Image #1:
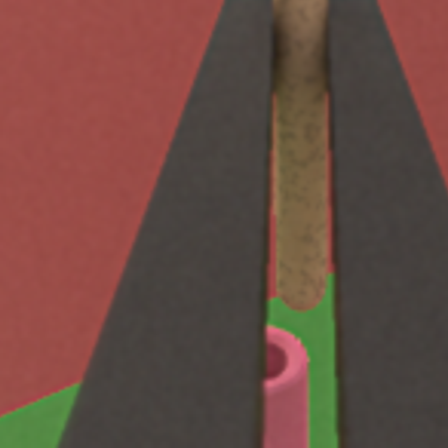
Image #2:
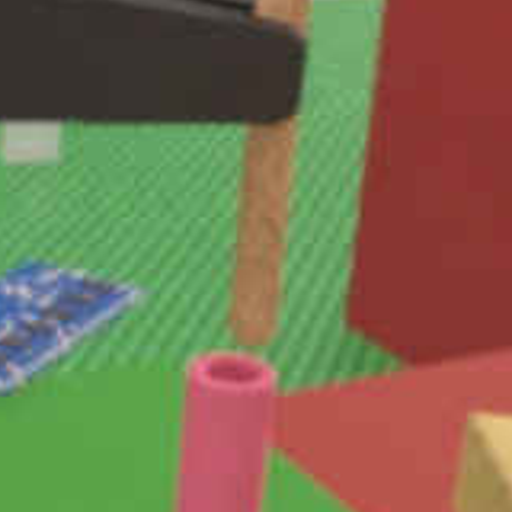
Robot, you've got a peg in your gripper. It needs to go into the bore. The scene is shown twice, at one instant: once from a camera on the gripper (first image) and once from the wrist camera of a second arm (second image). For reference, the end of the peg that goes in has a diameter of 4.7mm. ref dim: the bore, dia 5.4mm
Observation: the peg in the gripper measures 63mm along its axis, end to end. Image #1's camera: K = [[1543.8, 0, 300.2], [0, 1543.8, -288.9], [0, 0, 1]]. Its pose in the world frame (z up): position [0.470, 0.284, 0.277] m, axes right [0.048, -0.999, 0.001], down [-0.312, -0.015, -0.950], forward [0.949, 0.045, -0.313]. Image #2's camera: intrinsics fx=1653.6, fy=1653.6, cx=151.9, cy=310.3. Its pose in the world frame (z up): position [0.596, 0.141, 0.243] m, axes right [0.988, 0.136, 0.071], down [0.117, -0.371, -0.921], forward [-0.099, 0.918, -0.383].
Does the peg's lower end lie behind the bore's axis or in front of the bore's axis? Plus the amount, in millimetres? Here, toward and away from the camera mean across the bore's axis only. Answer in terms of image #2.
3.9 mm in front

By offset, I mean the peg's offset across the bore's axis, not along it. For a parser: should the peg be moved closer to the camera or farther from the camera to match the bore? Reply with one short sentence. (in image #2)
It should be moved farther from the camera.

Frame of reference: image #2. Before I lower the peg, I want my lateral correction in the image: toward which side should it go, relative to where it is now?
The left.

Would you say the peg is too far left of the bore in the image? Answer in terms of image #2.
No

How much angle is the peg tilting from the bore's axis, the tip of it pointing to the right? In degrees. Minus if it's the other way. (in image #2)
0

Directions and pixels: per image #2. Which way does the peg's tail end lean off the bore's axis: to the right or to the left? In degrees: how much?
0 deg
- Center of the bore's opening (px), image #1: x=259, y=356
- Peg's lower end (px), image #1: x=301, y=304
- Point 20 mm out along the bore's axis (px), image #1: x=258, y=173
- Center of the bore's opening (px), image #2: x=231, y=369
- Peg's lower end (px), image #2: x=250, y=345
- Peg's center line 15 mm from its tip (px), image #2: x=264, y=200
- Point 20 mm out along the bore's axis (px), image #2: x=250, y=181
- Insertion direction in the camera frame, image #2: [-0.07, 0.92, 0.38]
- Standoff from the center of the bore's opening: 4.5 mm
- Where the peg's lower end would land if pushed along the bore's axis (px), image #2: x=246, y=387
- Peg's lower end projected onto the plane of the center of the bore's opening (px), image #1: x=301, y=344
